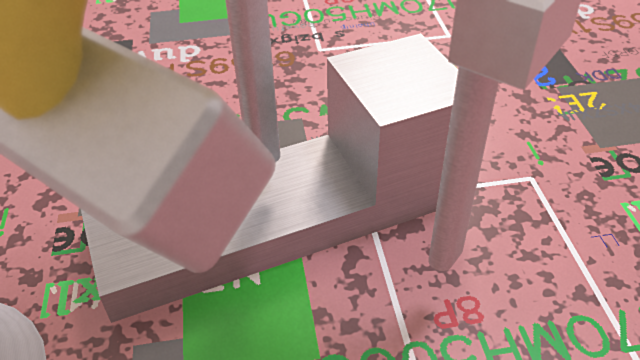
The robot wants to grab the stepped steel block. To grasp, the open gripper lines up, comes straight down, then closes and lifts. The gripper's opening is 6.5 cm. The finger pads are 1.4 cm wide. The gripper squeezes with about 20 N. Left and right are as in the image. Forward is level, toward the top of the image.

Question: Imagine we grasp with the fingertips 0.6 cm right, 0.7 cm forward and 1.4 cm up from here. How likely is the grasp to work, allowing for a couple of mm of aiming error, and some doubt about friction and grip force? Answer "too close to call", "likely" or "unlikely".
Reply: unlikely
